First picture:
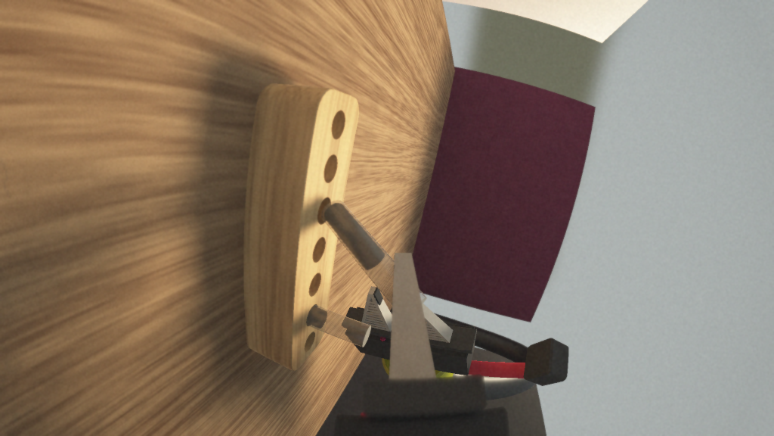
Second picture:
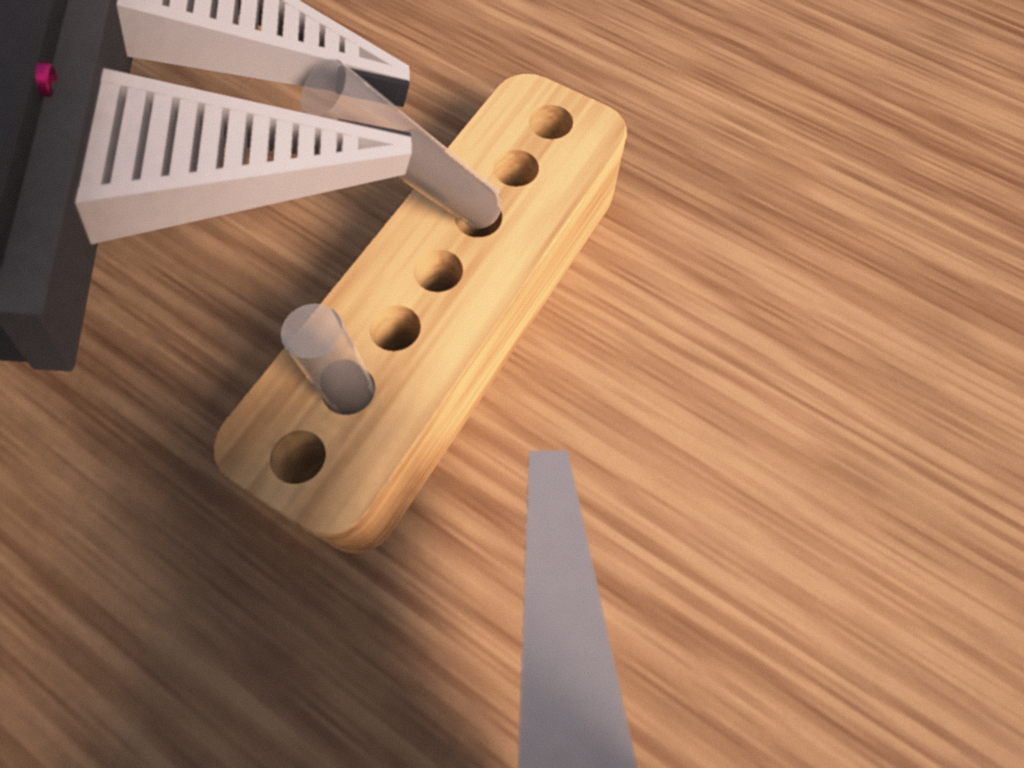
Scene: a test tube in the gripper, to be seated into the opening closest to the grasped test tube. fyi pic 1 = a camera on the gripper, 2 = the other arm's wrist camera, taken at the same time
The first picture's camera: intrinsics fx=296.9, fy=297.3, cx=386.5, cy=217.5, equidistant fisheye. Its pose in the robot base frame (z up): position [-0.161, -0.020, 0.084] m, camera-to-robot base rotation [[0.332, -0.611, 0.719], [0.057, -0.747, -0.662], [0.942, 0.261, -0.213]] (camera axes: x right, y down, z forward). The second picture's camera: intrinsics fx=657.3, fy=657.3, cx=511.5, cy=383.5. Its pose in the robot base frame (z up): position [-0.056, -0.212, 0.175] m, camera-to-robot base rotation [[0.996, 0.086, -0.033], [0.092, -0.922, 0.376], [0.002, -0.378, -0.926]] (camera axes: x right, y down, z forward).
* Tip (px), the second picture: (484, 208)
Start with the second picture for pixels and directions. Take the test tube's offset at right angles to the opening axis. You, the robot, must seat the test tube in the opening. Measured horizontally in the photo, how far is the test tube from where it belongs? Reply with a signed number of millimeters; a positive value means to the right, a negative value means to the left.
+1.7 mm
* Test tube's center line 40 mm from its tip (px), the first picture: (387, 276)
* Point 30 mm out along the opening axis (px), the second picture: (472, 135)
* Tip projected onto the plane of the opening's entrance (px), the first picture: (326, 207)
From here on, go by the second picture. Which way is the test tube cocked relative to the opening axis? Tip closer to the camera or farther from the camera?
Farther
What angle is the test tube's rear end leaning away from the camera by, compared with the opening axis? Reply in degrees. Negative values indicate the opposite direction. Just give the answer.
-8
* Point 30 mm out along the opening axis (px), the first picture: (387, 229)
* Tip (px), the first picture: (331, 209)
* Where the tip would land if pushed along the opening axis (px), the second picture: (484, 215)
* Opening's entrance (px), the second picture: (478, 217)
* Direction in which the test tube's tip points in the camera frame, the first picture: [-0.62, -0.67, 0.41]
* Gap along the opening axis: 3.0 mm
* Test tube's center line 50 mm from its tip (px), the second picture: (347, 106)
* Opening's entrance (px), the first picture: (324, 211)
